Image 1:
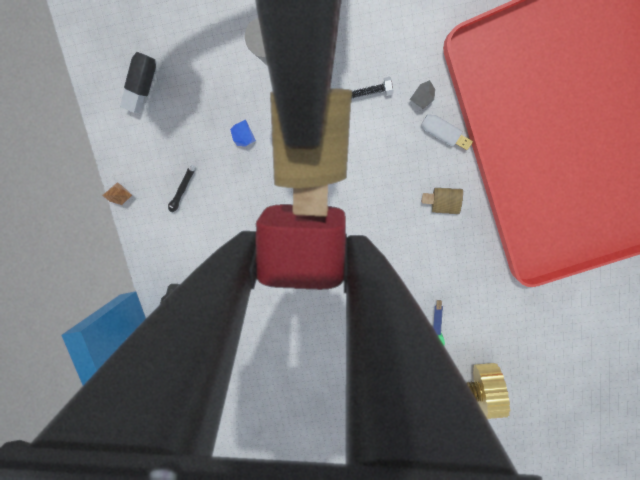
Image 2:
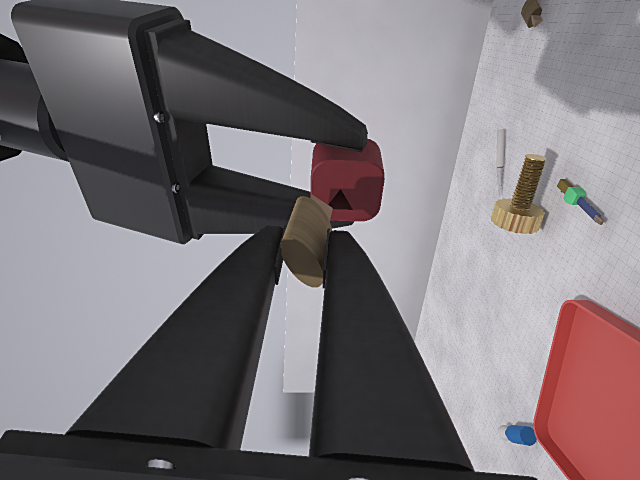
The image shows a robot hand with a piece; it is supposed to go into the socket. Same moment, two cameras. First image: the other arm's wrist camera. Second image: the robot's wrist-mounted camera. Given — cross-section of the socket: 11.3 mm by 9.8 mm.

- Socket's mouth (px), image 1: (316, 217)
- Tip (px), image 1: (311, 211)
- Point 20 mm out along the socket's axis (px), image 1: (317, 153)
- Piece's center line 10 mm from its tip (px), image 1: (311, 178)
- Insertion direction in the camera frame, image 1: [-0.03, 0.94, 0.34]
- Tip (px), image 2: (318, 205)
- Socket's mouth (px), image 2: (339, 202)
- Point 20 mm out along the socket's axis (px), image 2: (340, 234)
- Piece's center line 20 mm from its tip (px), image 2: (309, 238)
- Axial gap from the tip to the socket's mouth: 4 mm
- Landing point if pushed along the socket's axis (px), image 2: (318, 199)
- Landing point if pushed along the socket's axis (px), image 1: (310, 225)
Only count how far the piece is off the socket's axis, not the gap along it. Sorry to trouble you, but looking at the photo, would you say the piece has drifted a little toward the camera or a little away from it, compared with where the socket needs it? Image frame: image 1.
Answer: toward
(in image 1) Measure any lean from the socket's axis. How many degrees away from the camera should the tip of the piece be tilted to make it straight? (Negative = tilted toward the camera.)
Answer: -7.2°
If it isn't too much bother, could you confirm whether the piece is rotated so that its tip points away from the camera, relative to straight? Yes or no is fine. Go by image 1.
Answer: Yes
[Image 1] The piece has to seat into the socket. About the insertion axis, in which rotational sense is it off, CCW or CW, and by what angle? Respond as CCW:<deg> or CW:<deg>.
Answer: CCW:27.6
